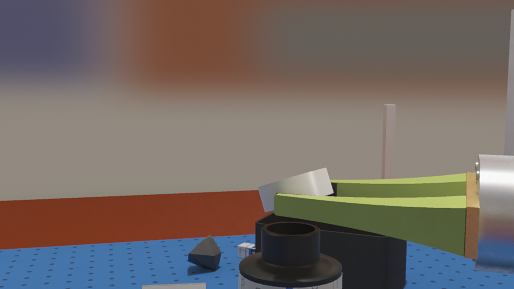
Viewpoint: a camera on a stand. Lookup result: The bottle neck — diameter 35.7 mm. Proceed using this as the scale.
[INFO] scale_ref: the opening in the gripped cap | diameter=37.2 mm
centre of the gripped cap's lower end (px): [299, 202]
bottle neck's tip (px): [290, 228]
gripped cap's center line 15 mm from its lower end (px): [292, 178]
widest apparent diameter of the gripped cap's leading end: 71 px
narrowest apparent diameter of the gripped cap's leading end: 2 px
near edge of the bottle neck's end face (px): [290, 235]
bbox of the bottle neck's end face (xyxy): [262, 221, 318, 235]
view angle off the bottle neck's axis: 75.6°
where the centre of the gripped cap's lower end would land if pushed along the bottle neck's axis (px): [298, 231]
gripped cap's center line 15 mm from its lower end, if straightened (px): [299, 177]
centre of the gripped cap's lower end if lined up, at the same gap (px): [291, 200]
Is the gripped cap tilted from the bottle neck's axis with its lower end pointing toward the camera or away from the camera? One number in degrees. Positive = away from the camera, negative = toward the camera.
-10.6
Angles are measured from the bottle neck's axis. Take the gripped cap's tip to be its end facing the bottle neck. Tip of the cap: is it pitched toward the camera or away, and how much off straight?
Toward, 10.6°
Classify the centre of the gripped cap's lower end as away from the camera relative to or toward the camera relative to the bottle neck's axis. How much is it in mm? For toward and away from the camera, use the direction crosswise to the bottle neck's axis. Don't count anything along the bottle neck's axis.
Can't tell exactly from this view: somewhere between 9.0 mm toward and 2.0 mm away. I'd look again from closer, or from another side.
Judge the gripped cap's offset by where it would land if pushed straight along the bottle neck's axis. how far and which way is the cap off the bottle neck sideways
4.9 mm right
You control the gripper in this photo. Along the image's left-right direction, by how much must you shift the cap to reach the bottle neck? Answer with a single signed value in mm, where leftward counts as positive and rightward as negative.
+4.9 mm
